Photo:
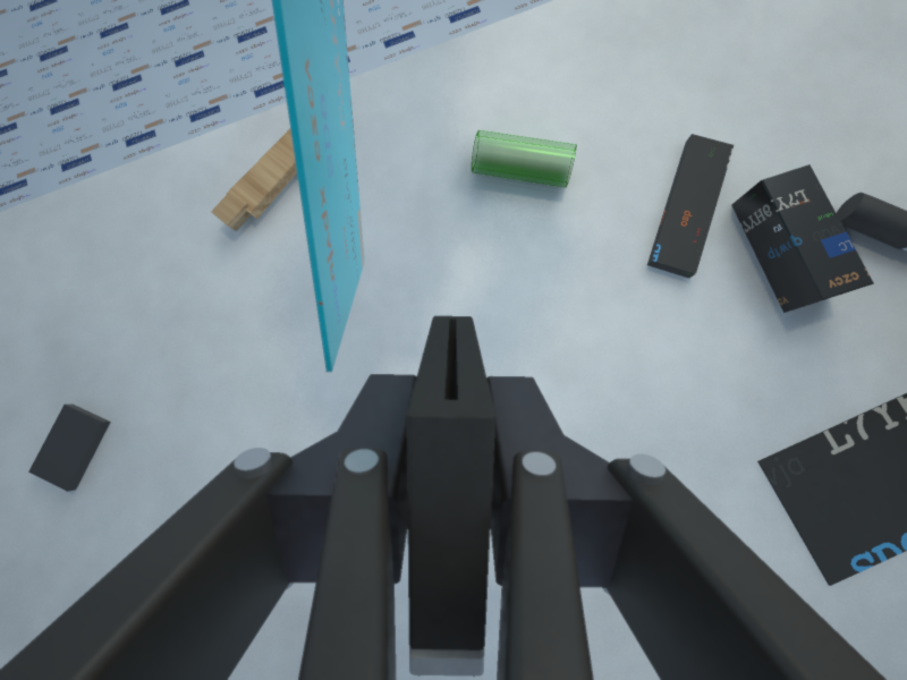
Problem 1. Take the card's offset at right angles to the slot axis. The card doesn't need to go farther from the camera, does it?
No, it doesn't.
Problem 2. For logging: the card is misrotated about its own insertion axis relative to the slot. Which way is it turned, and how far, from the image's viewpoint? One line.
counterclockwise 6 degrees
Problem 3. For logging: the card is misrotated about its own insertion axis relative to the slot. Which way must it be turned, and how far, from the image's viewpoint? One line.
clockwise 6 degrees
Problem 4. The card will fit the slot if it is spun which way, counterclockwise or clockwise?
clockwise
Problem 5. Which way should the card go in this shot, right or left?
It should go right.
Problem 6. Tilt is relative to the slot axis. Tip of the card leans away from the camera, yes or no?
Yes
